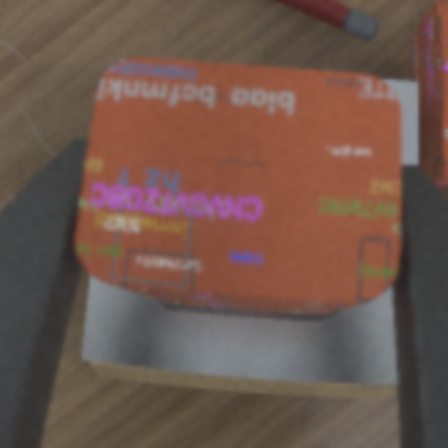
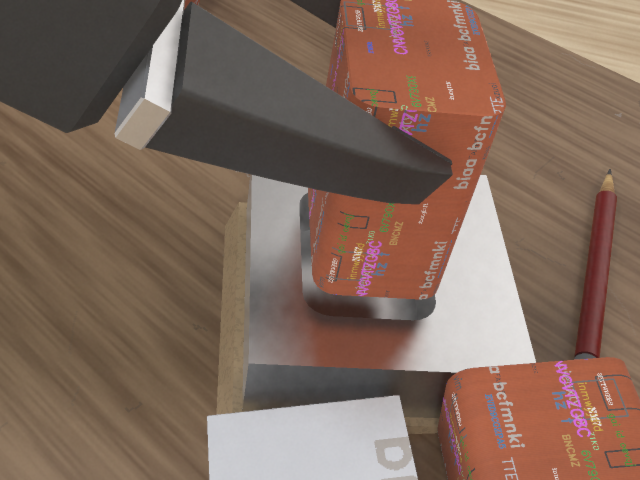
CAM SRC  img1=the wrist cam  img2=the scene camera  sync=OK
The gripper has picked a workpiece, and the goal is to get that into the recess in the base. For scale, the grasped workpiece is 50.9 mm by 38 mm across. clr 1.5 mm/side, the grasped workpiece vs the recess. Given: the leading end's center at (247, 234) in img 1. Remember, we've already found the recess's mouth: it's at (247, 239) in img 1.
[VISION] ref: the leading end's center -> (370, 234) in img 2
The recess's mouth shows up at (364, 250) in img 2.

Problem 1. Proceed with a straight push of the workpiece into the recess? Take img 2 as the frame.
Yes. It's lined up and straight, so slide it straight in.
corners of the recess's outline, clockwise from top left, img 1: (154, 155), (353, 171), (345, 323), (138, 306)
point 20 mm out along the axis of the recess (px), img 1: (247, 228)
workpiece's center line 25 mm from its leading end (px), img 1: (245, 219)
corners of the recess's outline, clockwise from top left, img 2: (298, 187), (417, 196), (439, 321), (303, 314)
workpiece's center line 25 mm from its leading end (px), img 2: (385, 175)
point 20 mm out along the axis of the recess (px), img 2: (376, 206)
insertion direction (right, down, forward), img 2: [-0.14, 0.68, 0.72]
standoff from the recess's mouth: 7.4 mm
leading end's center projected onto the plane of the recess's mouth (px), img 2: (366, 250)
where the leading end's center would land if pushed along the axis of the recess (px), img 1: (247, 238)
